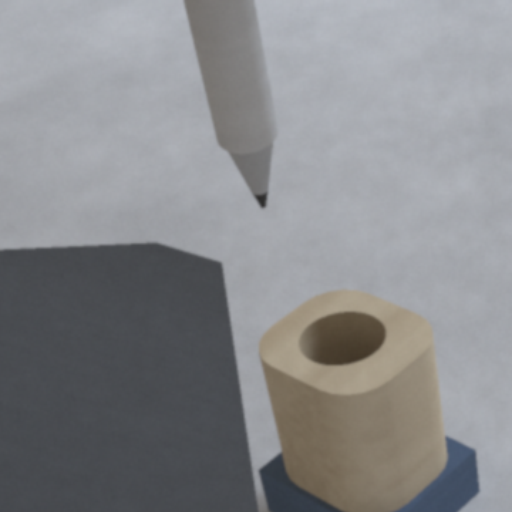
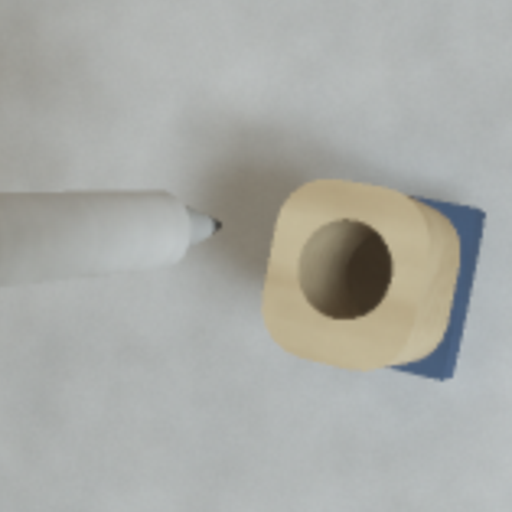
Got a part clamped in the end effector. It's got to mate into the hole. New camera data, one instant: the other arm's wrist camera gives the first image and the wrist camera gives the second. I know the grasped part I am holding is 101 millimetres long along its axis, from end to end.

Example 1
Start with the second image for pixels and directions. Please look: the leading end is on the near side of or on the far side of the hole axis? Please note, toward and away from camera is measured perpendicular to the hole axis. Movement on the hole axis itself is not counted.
far side
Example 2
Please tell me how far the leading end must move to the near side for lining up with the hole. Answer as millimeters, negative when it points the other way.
10.3
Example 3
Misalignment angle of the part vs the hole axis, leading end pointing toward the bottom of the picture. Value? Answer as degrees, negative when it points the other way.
-7.6
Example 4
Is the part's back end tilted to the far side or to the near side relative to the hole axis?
far side
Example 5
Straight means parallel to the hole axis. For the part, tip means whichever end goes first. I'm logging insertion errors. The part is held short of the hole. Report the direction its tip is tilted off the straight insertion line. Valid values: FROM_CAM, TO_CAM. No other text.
TO_CAM
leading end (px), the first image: (263, 206)
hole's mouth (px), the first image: (342, 337)
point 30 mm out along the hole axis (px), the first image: (320, 211)
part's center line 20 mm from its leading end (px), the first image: (244, 116)
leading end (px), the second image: (219, 225)
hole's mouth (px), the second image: (344, 269)
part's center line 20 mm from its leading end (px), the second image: (143, 230)
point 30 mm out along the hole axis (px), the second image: (289, 261)
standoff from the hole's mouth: 35.6 mm
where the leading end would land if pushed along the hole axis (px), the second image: (295, 240)
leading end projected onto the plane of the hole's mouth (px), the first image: (295, 359)
